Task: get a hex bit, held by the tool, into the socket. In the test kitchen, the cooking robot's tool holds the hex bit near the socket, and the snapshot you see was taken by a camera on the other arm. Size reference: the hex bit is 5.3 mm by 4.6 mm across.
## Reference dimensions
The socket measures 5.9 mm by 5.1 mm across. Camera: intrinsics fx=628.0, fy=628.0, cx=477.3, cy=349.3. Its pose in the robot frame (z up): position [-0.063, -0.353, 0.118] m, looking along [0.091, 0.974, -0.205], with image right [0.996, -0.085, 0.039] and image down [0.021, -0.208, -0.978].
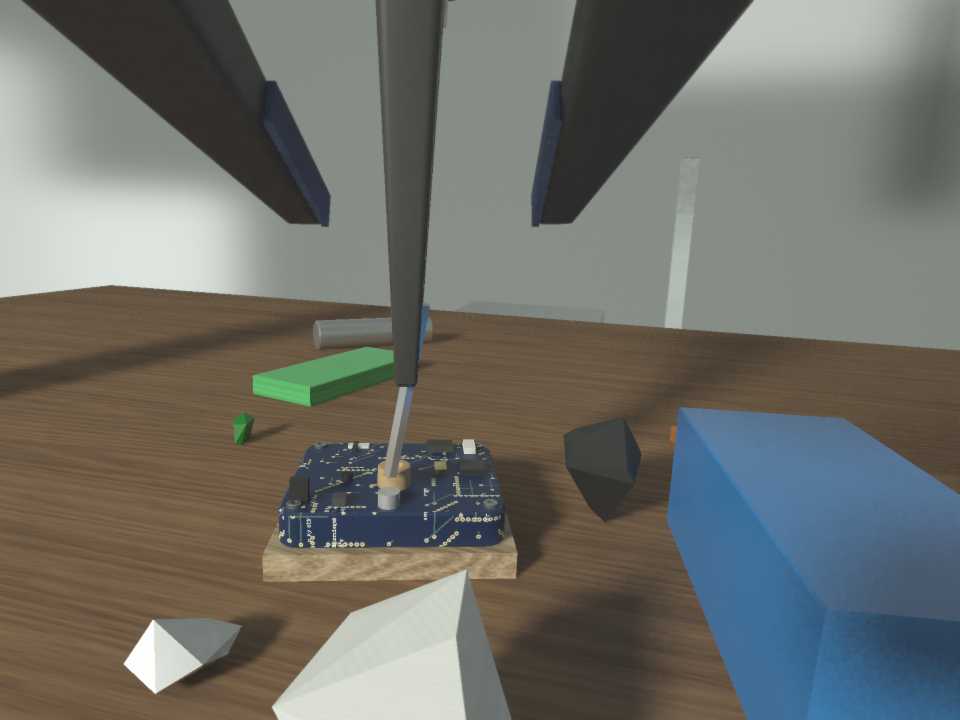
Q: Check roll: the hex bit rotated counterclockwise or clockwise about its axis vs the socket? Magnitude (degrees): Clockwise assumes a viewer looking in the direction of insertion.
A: Hard to tell from this view: probably between 27° clockwise and 3° counterclockwise. A closer look or another angle would help.
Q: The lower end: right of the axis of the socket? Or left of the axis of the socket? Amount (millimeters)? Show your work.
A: Lower end at [389, 475], socket at [394, 465]
Gap along the axis ≈ 1.6 mm
Pushed straight in, it lands at [389, 479]
Its miss has a component of 4.4 px left
Scale that way ≈ 2.86 px/mm
Offset = 4.4 / 2.86 = 1.5 mm
So: Left, 1.5 mm
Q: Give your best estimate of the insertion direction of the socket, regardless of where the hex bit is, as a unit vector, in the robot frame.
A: [0.00, 0.00, -1.00]
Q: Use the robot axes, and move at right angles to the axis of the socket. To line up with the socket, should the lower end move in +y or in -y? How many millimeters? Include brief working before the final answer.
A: Move right ≈ 1.5 mm, along [1.00, 0.04, 0.00]
Move away from the camera ≈ 12.6 mm, along [-0.04, 1.00, 0.00]
y: 1.5 × 0.04 + 12.6 × 1.0 = 12.7 mm
So: +y, 12.7 mm
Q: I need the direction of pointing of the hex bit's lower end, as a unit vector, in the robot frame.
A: [-0.17, 0.02, -0.99]
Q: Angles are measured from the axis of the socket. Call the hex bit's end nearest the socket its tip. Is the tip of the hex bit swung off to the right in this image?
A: No.
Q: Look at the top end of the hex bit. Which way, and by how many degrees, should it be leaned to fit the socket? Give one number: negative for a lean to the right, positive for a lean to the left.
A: +10°
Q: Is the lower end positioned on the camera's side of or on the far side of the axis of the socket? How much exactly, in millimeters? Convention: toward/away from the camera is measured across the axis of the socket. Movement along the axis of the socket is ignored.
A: Camera's side, 12.6 mm
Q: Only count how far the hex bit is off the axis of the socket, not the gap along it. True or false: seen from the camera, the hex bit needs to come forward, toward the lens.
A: False
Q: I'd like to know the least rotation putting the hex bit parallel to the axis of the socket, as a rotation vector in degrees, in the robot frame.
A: [-1, -10, 0]
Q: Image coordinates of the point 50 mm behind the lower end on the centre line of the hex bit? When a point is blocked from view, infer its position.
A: [417, 334]
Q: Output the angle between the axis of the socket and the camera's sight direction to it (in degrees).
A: 68°
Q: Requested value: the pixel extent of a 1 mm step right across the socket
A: 2.8
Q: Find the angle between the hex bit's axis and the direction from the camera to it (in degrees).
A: 66°
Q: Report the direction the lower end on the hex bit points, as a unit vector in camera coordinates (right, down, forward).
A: [-0.21, 0.96, 0.20]
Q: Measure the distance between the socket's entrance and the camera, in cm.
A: 23.3 cm
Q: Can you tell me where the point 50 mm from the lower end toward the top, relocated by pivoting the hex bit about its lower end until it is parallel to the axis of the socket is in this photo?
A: [391, 331]
